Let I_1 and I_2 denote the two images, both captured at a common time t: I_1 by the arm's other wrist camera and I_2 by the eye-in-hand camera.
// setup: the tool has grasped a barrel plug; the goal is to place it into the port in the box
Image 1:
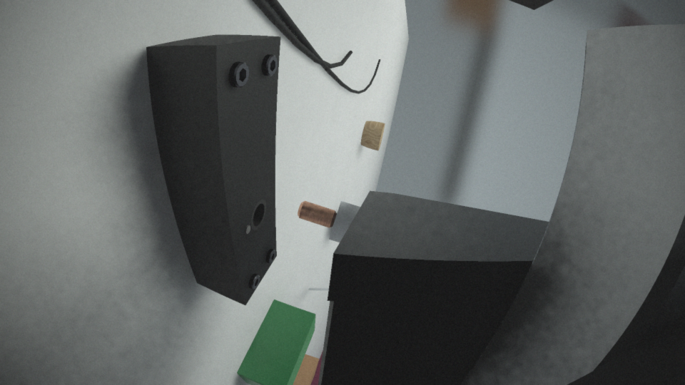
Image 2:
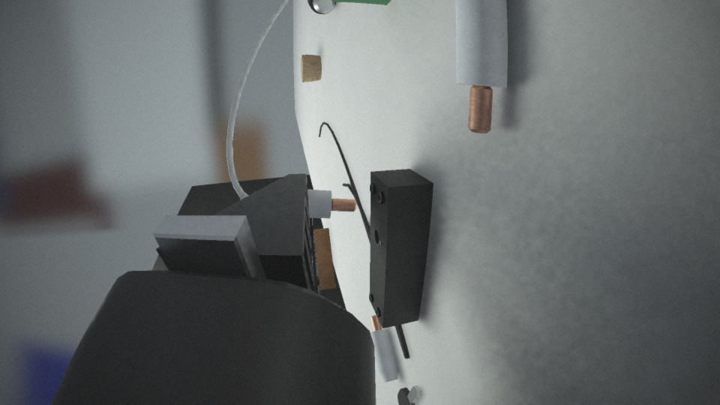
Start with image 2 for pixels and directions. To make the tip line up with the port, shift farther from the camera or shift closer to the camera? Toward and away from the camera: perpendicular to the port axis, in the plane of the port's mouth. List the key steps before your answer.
Image 2: tip at (355, 205), port at (376, 236)
Image 1: tip at (299, 208), port at (258, 214)
Let g be the gap along the axis, d the offset away from image 2's camera, and s the offset downward in image 2
s ≈ -13.8 mm
In image 2 it looks 7.3 mm out along the axis: 0.96 g + 0.27 d + 0.02 s = 7.3
In image 1 it looks -5.5 mm across the axis (down is positive): -0.94 d - 0.35 s = -5.5
Solving: g = 4.8 mm, d = 11.0 mm
So: Closer
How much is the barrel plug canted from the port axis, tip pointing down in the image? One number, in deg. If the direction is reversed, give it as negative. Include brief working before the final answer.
Tip at (355, 205)
20 mm back along its center line: (309, 203)
If it were straight, that would be at (309, 210)
The difference has a component of 6.8 px up in the image
At about 2.36 px/mm, that's 6.8 / 2.36 = 2.9 mm
Its back end leans asin(2.9 / 20) = 8° that way, so its tip points down in the image
So: 8
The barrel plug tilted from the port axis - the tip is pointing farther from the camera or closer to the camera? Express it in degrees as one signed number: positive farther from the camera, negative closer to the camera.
-2
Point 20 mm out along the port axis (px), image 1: (337, 239)
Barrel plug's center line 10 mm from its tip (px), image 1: (331, 219)
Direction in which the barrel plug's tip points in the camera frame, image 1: [-0.95, -0.30, 0.03]
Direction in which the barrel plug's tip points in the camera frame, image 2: [0.98, 0.05, 0.17]
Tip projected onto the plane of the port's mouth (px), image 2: (366, 204)
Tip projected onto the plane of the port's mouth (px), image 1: (285, 204)
